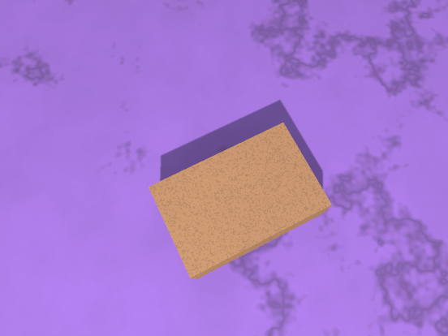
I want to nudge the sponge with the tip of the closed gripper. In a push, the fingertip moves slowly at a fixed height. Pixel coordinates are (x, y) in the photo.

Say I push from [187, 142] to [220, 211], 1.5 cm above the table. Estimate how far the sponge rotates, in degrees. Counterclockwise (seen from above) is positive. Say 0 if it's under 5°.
26
